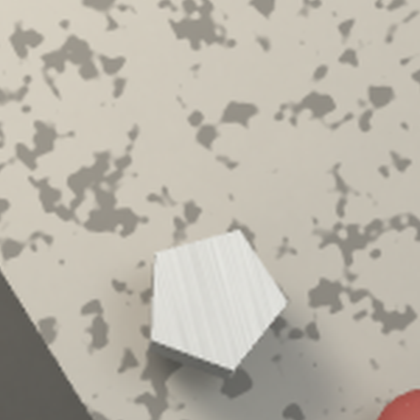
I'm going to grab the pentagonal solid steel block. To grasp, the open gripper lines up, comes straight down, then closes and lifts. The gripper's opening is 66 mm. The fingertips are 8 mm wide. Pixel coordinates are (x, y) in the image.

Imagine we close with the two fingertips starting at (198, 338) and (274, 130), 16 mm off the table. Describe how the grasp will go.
A finger hits the pentagonal solid steel block on the way in.
